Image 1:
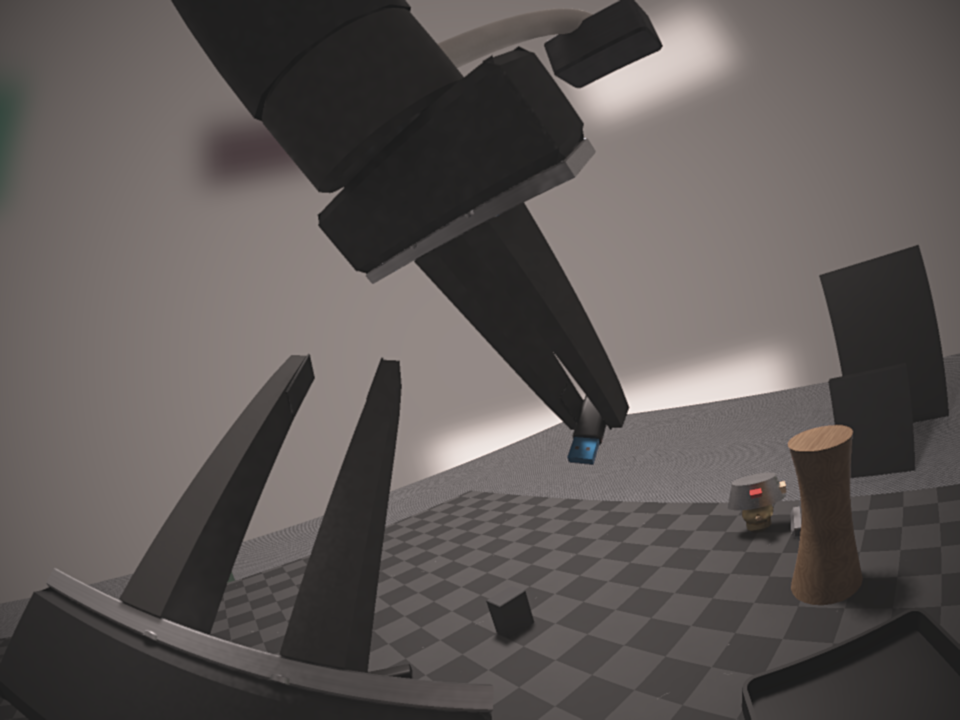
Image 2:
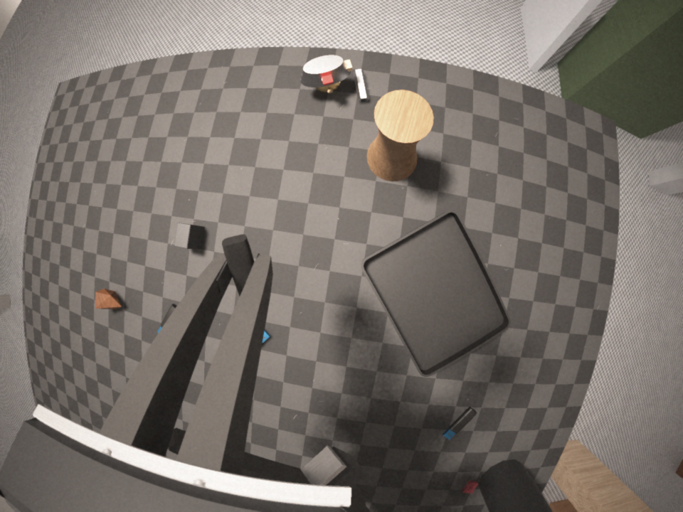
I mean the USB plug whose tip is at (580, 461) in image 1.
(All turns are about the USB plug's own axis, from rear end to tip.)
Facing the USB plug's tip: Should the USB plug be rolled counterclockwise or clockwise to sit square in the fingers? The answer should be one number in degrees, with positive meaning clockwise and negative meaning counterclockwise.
-18
